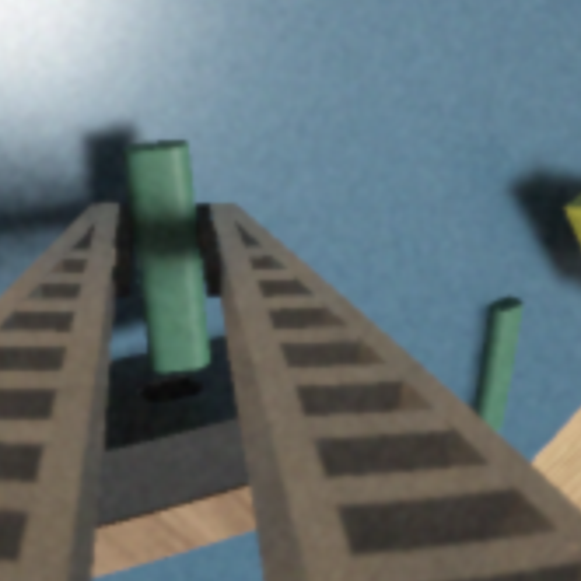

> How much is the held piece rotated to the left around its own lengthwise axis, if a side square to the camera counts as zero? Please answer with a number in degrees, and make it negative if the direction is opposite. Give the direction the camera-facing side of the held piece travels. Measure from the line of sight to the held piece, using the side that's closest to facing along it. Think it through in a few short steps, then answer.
Across its tip, its midline runs from (150, 365) to (209, 359)
Square to the camera, that would run from (150, 366) to (209, 359)
So it's rolled about 1° to the left
So: 1
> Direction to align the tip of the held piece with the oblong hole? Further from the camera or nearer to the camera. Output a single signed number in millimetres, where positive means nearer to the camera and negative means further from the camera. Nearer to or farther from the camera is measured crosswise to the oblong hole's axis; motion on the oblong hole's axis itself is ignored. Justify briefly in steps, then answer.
Tip at (179, 362), oblong hole at (171, 388)
Gap along the axis ≈ 5.5 mm
Pushed straight in, it lands at (179, 388)
Its miss has a component of 0.1 px nearer to the camera
Scale that way ≈ 2.88 px/mm
Offset = 0.1 / 2.88 = 0.0 mm
So: 0.0
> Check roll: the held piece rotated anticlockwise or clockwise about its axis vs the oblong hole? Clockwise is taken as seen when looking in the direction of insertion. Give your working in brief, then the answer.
Across its tip, its midline runs from (150, 365) to (209, 359)
Matched to the oblong hole, that would run from (152, 371) to (206, 354)
So it's rolled about 23° clockwise
So: clockwise
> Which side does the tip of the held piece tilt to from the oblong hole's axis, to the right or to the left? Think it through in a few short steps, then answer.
Tip at (179, 362)
30 mm back along its center line: (162, 205)
If it were straight, that would be at (180, 205)
The difference has a component of 18.5 px to the left
At about 6.03 px/mm, that's 18.5 / 6.03 = 3.1 mm
Its back end leans asin(3.1 / 30) = 6° that way, so its tip points to the right
So: right
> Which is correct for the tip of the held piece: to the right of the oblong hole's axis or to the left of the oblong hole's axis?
right
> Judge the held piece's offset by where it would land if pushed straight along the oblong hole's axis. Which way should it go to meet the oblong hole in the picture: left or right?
Left
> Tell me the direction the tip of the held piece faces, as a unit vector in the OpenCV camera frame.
[0.12, 0.94, 0.31]
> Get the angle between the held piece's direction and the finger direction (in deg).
91 deg
